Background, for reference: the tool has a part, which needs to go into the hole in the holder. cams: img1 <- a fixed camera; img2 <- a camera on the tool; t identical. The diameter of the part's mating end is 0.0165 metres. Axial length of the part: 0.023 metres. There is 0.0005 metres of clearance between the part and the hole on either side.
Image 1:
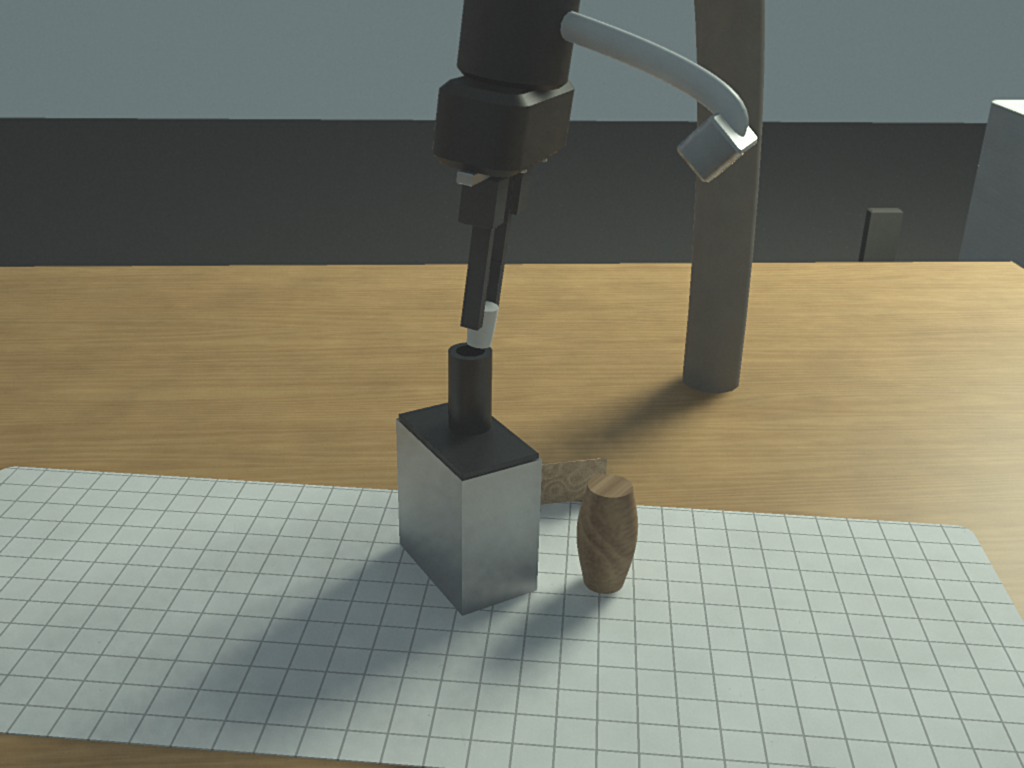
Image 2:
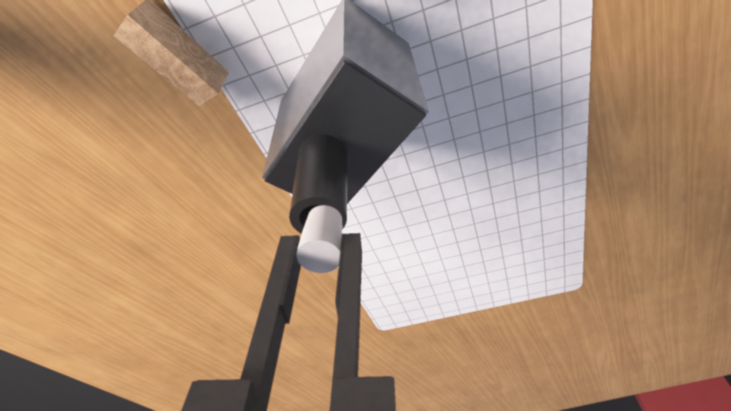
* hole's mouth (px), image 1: x=470, y=350
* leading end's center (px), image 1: x=478, y=343
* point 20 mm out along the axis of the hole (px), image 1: x=470, y=319
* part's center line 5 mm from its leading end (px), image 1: x=479, y=335
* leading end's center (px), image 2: x=325, y=218
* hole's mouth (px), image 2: x=318, y=218
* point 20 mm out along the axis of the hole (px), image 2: x=315, y=252
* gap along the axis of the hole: 7.8 mm
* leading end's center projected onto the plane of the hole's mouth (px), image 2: x=325, y=206
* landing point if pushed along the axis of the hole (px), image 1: x=478, y=355
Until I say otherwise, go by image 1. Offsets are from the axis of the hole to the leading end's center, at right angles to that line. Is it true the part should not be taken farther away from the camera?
No
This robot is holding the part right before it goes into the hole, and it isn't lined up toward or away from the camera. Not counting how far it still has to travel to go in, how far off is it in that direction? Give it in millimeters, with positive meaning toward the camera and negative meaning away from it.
+6.9 mm
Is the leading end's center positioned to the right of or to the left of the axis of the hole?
right
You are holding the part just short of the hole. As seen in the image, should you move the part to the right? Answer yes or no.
No
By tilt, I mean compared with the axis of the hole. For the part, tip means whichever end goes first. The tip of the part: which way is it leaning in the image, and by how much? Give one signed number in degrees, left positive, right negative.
6.7°
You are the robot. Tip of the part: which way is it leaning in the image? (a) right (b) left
b
